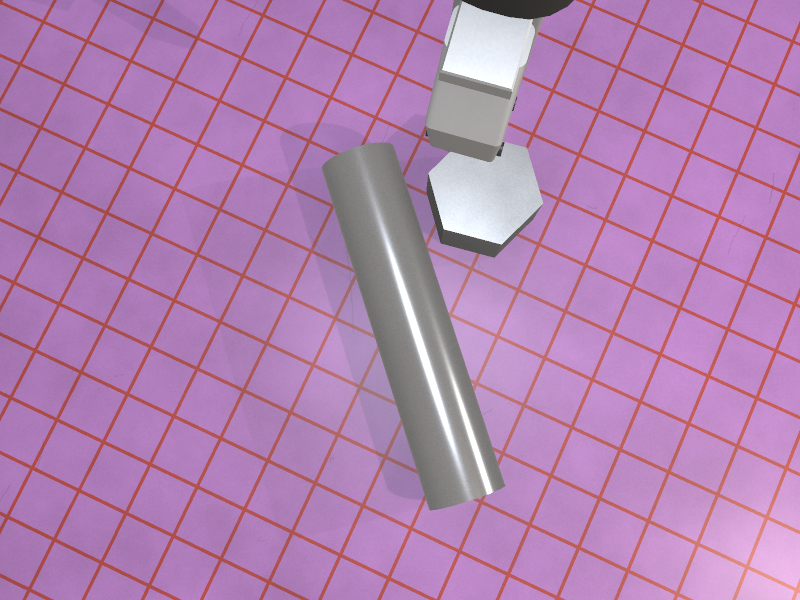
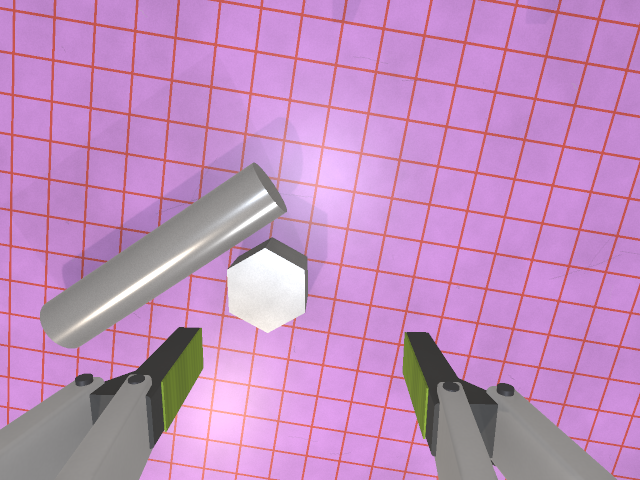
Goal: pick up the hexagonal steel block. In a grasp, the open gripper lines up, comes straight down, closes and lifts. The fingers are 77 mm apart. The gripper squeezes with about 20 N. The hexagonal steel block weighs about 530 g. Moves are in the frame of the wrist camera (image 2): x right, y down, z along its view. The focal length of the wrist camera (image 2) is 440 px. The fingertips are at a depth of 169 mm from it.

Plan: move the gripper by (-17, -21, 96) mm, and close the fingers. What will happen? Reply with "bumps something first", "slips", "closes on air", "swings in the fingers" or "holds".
closes on air
